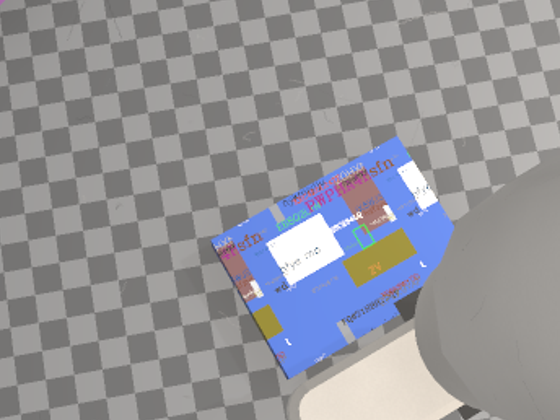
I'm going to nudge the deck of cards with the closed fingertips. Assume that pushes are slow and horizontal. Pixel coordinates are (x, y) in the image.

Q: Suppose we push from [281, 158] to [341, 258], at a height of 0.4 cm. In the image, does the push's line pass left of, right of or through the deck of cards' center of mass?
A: Through it

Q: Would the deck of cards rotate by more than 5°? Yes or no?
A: No
